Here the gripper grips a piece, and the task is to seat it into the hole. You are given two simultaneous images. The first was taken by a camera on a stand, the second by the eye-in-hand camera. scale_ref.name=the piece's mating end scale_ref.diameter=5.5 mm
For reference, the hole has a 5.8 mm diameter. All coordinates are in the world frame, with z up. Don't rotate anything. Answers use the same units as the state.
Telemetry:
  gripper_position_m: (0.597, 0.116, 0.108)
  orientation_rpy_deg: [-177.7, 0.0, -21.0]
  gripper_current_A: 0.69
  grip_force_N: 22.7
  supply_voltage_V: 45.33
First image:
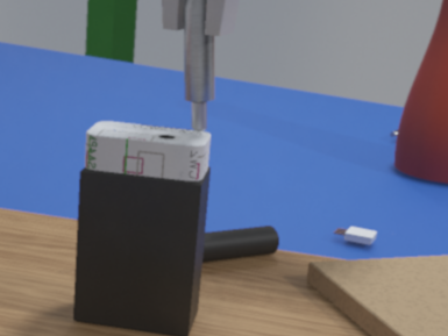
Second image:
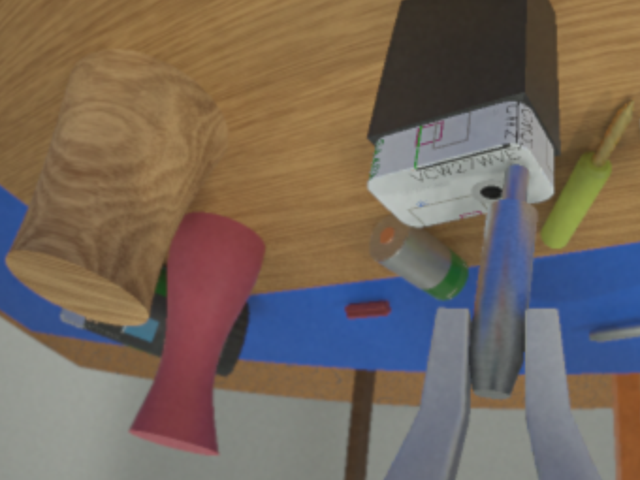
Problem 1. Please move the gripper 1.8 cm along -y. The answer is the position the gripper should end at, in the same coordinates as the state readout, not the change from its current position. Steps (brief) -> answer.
Now at (0.597, 0.116, 0.108)
Move by (0.000, -0.018, 0.000)
x: 0.597 + 0.000 = 0.597
y: 0.116 - 0.018 = 0.098
z: 0.108 + 0.000 = 0.108
Final answer: (0.597, 0.098, 0.108)
